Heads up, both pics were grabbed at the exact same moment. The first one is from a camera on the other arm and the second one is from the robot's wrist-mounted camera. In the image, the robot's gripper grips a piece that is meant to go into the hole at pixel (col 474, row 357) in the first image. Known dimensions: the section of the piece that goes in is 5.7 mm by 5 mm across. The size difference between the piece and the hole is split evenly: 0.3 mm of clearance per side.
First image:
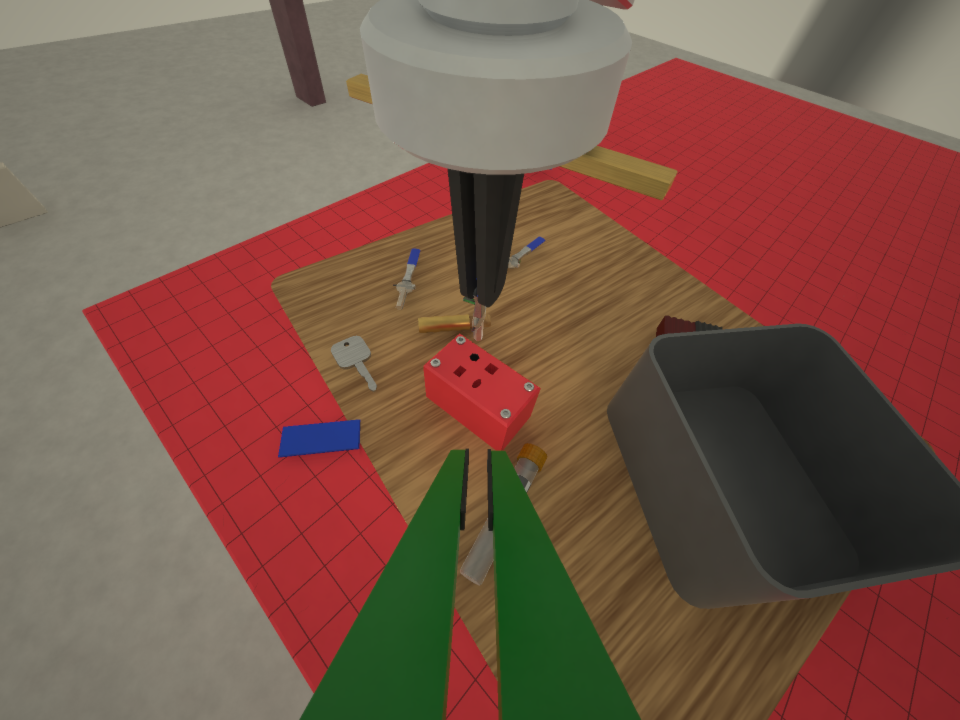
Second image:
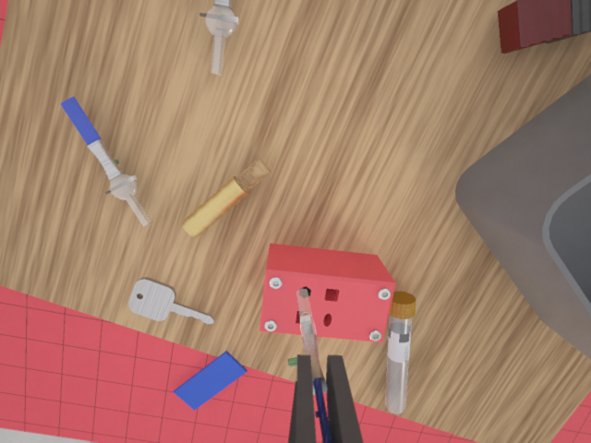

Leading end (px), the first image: (478, 337)
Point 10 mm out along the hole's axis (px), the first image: (475, 347)
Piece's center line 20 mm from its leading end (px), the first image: (478, 320)
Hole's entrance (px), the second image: (304, 292)
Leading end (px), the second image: (302, 293)
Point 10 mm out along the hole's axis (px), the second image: (306, 302)
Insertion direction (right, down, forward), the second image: [-0.02, -0.28, 0.96]
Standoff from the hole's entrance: 12 mm
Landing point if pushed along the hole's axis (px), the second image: (301, 281)
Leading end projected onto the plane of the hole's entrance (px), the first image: (476, 349)
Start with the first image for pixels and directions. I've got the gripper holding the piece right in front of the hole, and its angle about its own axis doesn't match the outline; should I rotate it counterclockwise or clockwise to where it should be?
Rotate it 18° clockwise.
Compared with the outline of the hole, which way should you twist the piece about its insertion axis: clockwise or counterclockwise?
Twist it clockwise.
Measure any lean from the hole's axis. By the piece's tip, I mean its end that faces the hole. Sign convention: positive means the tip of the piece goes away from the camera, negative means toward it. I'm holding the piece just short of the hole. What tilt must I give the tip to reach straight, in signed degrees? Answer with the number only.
-11
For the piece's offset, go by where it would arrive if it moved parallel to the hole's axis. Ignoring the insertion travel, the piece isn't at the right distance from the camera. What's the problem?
It's too far from the camera.
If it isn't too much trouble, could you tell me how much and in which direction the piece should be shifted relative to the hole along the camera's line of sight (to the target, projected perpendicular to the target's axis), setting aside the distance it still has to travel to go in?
6 mm toward the camera
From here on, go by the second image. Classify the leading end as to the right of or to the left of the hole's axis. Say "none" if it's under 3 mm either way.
none
